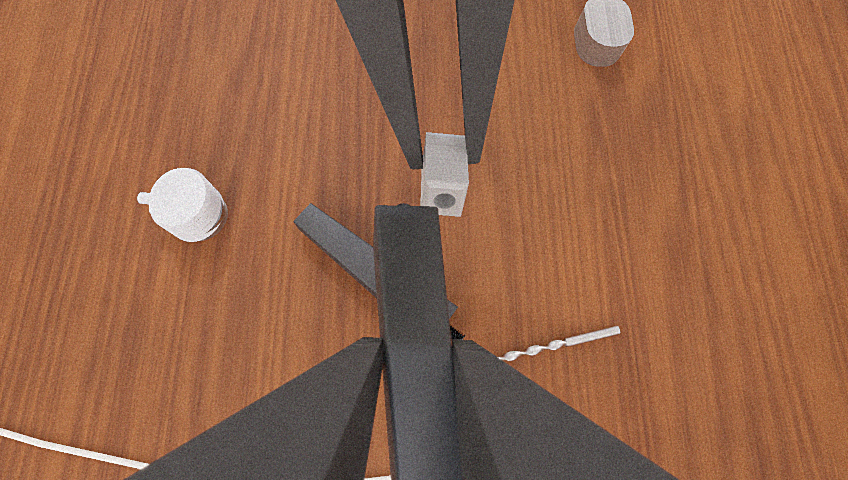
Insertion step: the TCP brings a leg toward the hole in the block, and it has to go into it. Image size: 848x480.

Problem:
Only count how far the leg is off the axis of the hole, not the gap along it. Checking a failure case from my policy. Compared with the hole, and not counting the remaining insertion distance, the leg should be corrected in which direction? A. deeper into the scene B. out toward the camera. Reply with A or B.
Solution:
A
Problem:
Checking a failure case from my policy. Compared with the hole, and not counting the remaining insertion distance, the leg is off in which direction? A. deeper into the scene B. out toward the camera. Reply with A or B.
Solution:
B
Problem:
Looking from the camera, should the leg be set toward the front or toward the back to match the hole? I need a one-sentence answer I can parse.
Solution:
It should be set toward the back.
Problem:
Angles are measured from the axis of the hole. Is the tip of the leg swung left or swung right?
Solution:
It's swung left.
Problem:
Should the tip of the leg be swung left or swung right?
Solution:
It should be swung right.
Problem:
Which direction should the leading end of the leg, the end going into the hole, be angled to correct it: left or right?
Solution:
right
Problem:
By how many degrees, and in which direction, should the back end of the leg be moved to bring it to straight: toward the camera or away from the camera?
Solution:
10°, away from the camera
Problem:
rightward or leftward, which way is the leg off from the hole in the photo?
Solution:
leftward
